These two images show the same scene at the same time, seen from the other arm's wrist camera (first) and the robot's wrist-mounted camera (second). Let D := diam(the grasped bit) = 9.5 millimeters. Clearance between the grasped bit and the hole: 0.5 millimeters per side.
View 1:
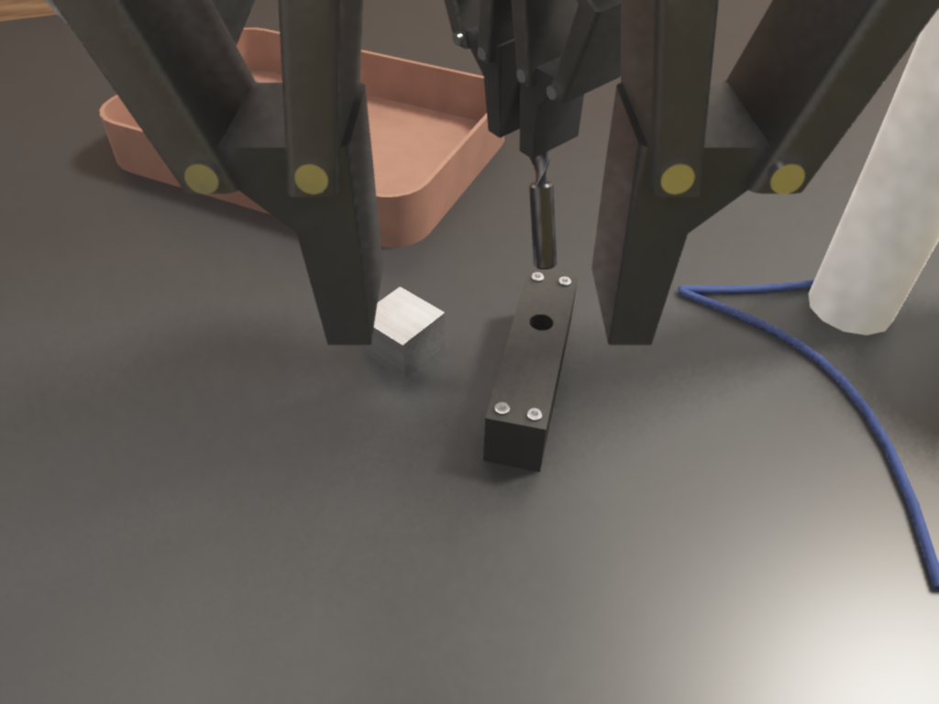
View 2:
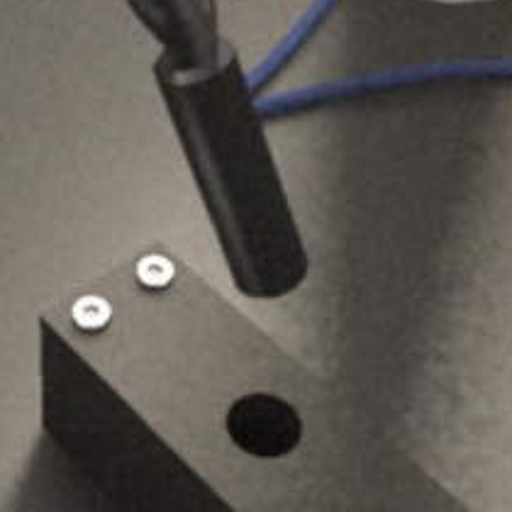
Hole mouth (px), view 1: (541, 322)
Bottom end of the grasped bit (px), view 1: (545, 266)
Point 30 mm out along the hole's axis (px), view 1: (547, 268)
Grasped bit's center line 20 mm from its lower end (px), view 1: (542, 218)
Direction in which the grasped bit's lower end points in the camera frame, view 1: [0.09, 0.90, 0.42]
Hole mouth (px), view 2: (263, 424)
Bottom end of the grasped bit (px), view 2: (272, 276)
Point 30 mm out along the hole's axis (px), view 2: (285, 277)
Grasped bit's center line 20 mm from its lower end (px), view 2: (227, 151)
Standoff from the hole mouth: 30 mm
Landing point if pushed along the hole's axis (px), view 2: (252, 424)
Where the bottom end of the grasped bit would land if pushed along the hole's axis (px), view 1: (539, 320)
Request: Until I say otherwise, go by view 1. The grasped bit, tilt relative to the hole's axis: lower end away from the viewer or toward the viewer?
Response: Toward
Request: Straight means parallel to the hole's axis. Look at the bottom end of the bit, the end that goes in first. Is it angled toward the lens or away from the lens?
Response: toward
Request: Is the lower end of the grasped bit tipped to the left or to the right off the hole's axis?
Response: Right
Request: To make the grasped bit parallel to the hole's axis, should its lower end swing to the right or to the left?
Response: Left
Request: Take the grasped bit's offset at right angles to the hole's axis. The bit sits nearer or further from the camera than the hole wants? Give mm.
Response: Further, 1 mm.
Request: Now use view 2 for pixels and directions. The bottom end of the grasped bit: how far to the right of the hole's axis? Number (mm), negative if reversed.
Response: -2
